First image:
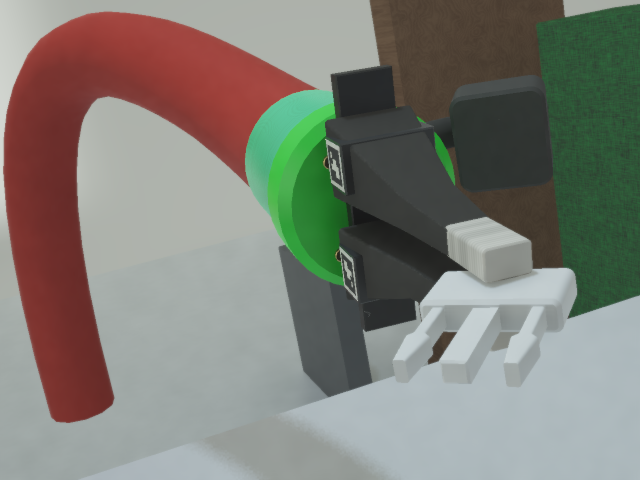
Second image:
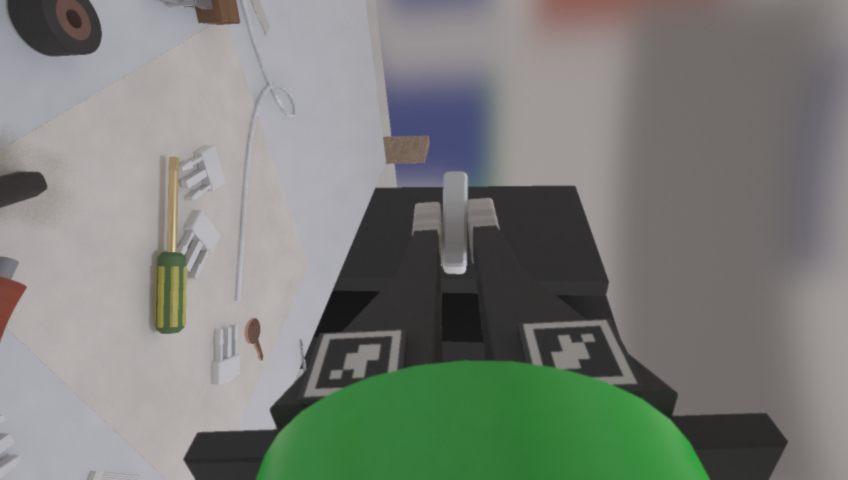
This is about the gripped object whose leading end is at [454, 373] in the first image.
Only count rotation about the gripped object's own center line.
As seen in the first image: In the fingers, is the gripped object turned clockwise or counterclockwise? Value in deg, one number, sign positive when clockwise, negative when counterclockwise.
-5

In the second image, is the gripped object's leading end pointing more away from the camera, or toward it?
away

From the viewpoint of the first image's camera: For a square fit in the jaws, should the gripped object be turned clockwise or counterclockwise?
clockwise

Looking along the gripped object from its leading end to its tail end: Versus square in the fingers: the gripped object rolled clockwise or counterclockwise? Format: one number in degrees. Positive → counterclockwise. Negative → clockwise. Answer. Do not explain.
5
